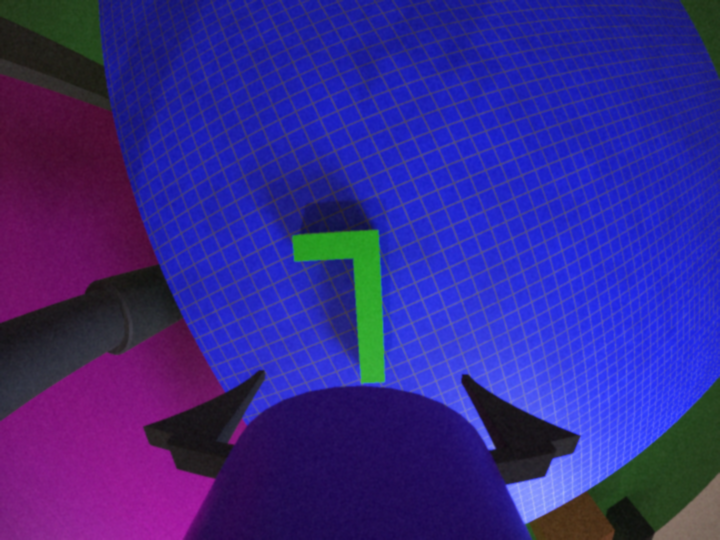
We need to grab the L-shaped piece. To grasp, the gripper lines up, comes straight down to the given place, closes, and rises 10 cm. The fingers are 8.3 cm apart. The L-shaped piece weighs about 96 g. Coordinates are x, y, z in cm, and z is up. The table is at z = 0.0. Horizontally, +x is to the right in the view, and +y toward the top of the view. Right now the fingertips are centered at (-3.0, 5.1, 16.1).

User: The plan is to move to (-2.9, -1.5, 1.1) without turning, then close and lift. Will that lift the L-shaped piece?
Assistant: Yes.

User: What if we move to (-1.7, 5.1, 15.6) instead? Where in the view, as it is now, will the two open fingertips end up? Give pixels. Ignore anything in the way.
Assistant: (297, 370) and (485, 370)

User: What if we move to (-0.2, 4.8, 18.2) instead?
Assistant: (325, 410) and (540, 400)

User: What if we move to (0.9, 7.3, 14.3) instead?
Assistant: (357, 312) and (528, 312)

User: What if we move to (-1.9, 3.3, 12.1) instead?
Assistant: (307, 369) and (456, 370)

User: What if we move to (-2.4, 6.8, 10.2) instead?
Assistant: (303, 301) and (445, 303)

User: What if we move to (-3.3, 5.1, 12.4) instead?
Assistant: (280, 341) and (436, 345)

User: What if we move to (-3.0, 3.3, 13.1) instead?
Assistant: (285, 377) and (442, 380)

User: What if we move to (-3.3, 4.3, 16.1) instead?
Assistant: (261, 388) and (452, 393)
